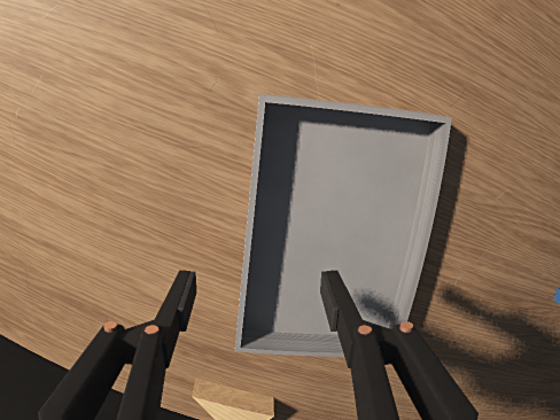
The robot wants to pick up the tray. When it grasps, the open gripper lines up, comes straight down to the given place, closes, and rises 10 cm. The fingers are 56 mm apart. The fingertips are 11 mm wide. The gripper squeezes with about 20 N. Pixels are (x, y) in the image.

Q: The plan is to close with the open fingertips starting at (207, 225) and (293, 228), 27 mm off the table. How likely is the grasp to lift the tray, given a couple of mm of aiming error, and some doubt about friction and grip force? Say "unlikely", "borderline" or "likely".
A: borderline
